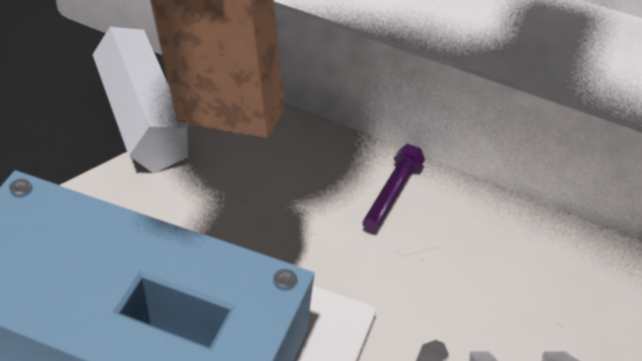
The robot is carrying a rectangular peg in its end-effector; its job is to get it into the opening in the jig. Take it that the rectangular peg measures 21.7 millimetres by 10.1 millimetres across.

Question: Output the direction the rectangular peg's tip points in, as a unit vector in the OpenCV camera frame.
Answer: [0.14, 0.69, 0.71]

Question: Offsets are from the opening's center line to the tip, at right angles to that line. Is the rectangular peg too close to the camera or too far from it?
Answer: Too far

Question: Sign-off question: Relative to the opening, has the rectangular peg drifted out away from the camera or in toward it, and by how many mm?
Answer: Out away from the camera, 26.7 mm

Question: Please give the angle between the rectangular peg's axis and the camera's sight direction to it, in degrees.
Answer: 53 degrees

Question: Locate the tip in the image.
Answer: (231,119)

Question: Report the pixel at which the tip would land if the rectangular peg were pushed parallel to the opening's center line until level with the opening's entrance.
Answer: (230,220)

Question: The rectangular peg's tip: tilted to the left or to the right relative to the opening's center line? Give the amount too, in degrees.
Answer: right, 7 degrees

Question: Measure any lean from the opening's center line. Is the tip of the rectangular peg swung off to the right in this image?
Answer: Yes.

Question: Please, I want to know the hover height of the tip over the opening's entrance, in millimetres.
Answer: 33.4 mm

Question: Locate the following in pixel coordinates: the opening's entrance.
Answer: (174,308)

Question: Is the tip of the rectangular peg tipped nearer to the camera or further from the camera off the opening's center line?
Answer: nearer

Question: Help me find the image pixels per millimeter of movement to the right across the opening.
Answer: 4.4

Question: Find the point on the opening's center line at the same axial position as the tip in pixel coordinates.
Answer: (166,210)

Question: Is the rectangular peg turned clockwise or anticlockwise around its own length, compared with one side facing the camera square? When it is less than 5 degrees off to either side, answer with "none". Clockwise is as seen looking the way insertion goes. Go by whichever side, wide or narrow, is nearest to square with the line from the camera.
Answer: clockwise

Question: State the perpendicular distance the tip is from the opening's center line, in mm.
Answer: 30.1 mm
